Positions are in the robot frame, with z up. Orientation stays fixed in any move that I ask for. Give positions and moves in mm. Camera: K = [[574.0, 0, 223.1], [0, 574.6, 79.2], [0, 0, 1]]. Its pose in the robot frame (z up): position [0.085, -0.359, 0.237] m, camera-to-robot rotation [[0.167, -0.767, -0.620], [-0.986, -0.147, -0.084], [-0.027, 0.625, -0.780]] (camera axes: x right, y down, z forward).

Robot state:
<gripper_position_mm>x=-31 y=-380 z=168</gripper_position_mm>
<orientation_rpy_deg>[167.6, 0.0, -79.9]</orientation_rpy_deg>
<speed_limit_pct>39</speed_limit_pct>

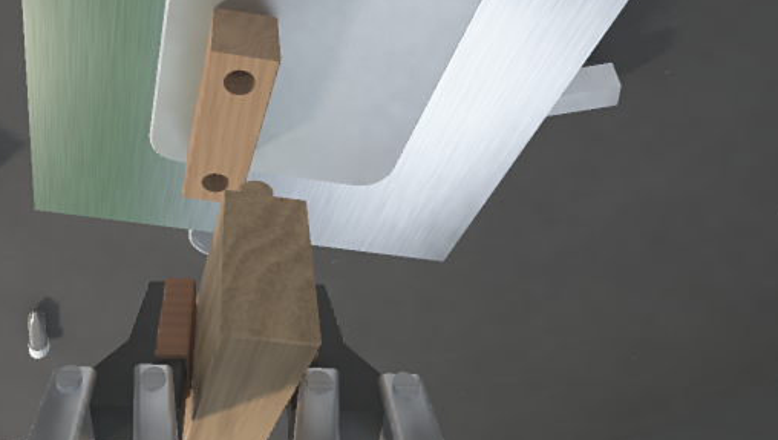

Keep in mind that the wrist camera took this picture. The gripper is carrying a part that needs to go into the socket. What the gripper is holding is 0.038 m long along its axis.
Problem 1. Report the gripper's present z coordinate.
168 mm

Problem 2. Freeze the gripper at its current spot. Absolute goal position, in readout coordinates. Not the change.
x=-31 y=-380 z=168
